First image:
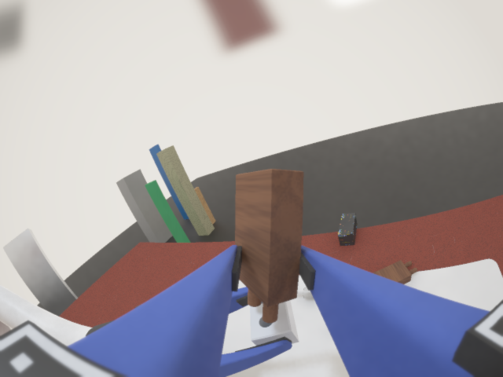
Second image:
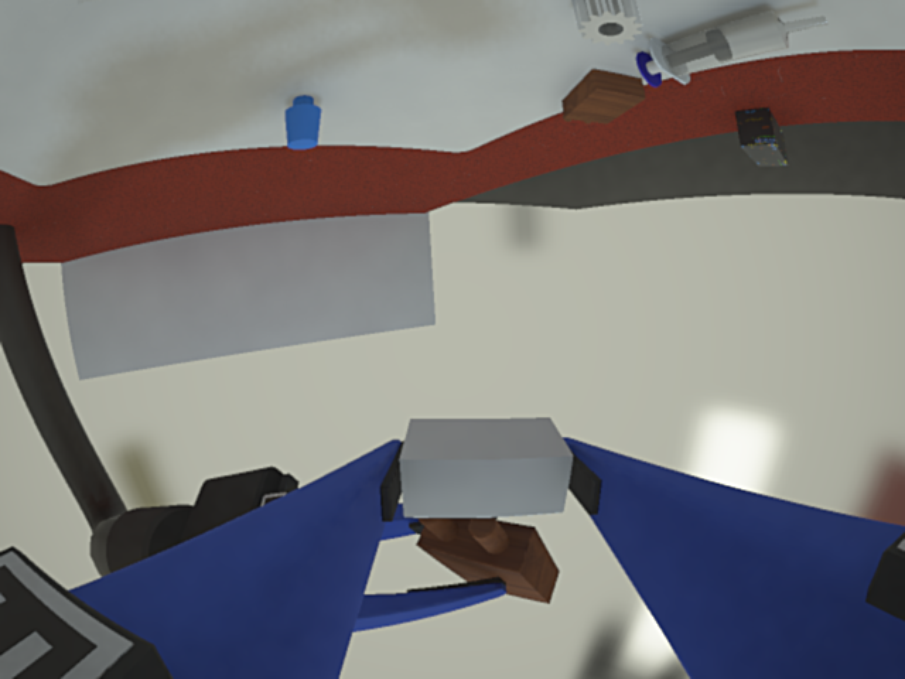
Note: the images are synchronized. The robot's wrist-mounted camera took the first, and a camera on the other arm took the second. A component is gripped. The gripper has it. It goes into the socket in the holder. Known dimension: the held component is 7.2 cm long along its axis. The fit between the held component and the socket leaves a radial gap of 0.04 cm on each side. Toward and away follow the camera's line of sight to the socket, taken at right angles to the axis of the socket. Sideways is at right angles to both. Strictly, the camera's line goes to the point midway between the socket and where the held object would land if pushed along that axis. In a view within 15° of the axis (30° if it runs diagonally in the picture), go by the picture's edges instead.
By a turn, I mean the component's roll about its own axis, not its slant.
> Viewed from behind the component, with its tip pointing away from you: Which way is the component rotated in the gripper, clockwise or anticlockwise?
Anticlockwise

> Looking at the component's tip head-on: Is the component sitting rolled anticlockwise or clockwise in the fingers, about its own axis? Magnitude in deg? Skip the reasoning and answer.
Clockwise, 26°

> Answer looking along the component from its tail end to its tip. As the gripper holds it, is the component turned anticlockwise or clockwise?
Anticlockwise

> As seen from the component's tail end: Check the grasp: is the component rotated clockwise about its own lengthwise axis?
No
